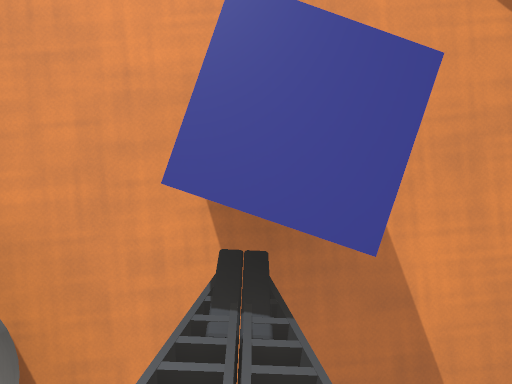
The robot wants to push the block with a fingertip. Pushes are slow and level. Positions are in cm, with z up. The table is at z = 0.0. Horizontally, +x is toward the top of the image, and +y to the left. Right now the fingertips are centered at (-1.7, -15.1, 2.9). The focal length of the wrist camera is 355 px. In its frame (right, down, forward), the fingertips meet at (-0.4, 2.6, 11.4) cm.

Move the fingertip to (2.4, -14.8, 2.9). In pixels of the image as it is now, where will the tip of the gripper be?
(233, 146)

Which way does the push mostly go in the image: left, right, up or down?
up

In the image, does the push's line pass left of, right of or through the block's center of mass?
Left of it

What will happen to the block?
It slides, and turns clockwise by about 30° (seen from above).

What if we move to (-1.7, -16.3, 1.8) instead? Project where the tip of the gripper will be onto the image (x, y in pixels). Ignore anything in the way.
(276, 267)

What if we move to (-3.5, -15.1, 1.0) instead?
(243, 312)

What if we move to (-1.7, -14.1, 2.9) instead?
(211, 274)

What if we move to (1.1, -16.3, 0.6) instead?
(272, 189)
